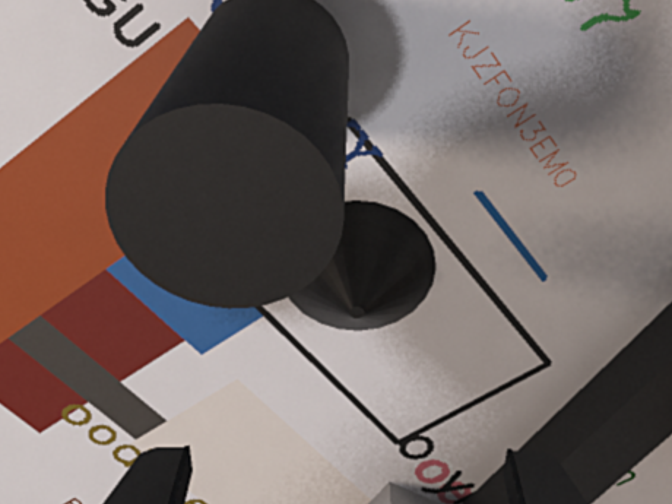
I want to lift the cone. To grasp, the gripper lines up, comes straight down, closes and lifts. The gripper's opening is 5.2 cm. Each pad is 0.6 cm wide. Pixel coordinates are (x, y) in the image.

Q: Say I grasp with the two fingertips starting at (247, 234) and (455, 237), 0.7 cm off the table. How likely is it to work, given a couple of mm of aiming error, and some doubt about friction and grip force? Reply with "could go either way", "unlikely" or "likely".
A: unlikely
